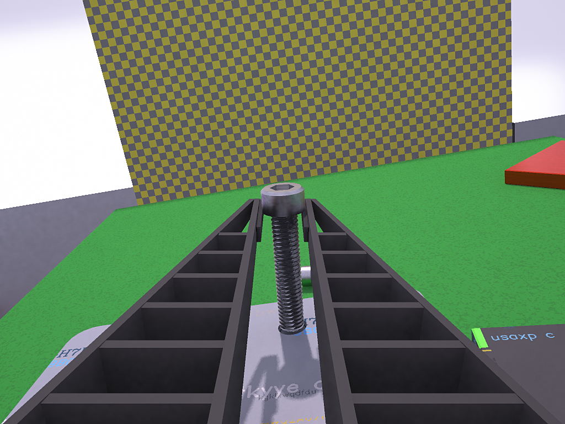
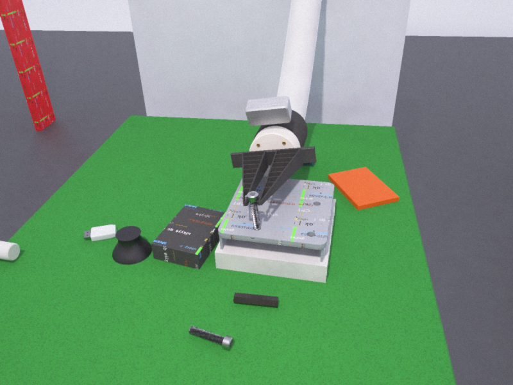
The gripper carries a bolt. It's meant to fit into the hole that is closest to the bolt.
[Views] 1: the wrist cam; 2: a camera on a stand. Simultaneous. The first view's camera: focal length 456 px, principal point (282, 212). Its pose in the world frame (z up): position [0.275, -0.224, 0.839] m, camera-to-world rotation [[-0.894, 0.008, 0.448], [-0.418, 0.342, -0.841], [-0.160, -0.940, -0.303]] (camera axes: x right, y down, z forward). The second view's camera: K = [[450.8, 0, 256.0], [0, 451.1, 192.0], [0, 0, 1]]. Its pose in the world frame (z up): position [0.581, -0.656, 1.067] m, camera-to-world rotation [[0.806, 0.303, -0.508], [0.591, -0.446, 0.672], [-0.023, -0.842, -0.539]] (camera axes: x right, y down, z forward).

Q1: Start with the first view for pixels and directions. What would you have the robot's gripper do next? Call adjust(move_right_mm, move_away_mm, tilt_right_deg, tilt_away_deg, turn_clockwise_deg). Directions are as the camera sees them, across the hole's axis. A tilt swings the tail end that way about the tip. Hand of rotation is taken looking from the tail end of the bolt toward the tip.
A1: adjust(0.1, 0.1, -5, 0, 0)
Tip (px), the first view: (291, 325)
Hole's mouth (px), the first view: (292, 326)
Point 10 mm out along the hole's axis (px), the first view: (287, 298)
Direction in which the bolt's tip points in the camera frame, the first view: [0.07, 0.95, 0.30]
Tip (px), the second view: (257, 227)
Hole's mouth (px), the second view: (257, 227)
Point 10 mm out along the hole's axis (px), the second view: (256, 220)
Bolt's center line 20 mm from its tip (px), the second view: (255, 212)
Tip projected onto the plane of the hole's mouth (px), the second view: (257, 227)
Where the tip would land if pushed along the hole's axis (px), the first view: (292, 326)

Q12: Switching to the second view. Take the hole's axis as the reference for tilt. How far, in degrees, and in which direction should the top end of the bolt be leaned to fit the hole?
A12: 5° to the right

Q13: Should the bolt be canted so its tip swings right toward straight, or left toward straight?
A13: Left
